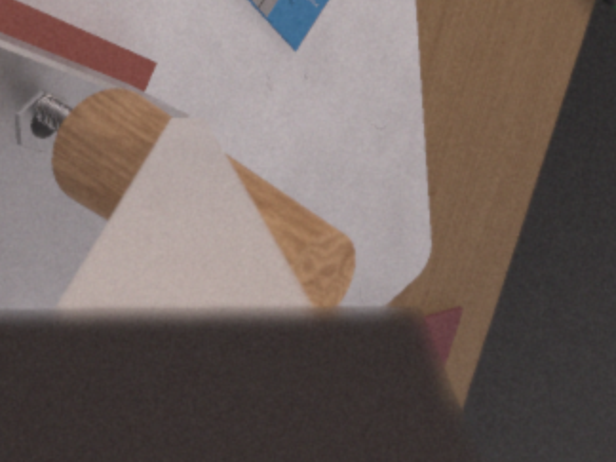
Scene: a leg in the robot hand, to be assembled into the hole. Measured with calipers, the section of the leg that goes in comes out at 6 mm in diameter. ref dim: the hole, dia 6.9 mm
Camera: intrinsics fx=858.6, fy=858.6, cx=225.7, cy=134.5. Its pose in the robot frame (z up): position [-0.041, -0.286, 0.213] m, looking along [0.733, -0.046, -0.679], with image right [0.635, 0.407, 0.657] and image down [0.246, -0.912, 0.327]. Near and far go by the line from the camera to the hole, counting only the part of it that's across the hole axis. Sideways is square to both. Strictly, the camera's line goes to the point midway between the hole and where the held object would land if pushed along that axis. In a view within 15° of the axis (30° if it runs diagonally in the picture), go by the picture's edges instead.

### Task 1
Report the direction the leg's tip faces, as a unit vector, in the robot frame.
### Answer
[0.02, 0.01, -1.00]
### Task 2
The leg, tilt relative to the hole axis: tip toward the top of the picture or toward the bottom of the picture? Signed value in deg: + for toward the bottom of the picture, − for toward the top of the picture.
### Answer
-1
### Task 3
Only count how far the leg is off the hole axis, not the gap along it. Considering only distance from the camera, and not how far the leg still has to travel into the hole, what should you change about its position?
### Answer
Move it farther from the camera
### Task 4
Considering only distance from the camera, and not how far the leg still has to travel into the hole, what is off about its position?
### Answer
It is too close to the camera
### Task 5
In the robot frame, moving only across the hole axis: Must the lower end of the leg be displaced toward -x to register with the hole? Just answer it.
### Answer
no
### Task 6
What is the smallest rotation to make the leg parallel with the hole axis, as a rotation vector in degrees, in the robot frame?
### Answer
[-1, 1, 0]
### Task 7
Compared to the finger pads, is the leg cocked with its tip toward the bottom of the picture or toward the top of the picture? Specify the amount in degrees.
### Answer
0°
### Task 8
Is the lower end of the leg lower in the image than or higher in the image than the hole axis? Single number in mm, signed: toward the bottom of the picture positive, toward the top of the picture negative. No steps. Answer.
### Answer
-2.8
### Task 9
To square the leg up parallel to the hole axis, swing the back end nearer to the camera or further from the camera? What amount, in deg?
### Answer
further, 1°
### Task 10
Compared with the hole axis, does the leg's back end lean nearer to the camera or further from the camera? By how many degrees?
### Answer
nearer, 1°
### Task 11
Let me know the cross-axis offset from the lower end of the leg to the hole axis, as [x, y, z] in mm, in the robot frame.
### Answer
[2.1, -3.2, 0.0]
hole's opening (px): (45, 123)
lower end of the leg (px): (46, 108)
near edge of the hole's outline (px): (33, 116)
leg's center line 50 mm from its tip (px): (191, 201)
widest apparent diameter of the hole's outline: 32 px
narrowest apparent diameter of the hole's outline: 26 px
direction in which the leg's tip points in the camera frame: [-0.64, -0.33, 0.70]
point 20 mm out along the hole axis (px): (97, 155)
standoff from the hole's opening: 1.3 mm
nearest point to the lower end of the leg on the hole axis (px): (48, 125)
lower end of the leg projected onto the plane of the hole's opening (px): (43, 106)
